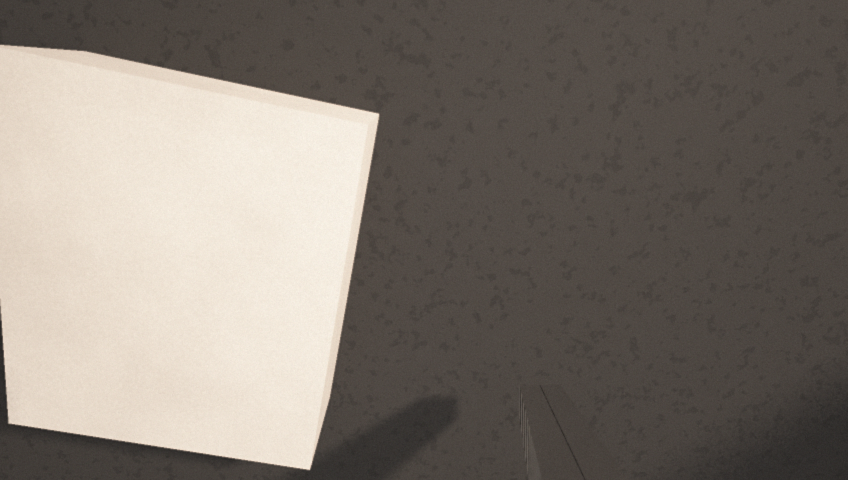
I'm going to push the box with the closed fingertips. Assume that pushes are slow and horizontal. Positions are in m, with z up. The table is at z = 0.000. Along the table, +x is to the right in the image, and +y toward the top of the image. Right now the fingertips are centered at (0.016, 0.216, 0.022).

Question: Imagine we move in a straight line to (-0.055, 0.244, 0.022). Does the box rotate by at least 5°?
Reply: No

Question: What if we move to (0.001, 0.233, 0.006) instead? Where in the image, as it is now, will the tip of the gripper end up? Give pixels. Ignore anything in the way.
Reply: (474, 309)

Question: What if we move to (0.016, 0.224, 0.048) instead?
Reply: (569, 443)

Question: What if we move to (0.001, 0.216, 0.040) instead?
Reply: (489, 446)

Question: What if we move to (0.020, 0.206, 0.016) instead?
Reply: (544, 414)
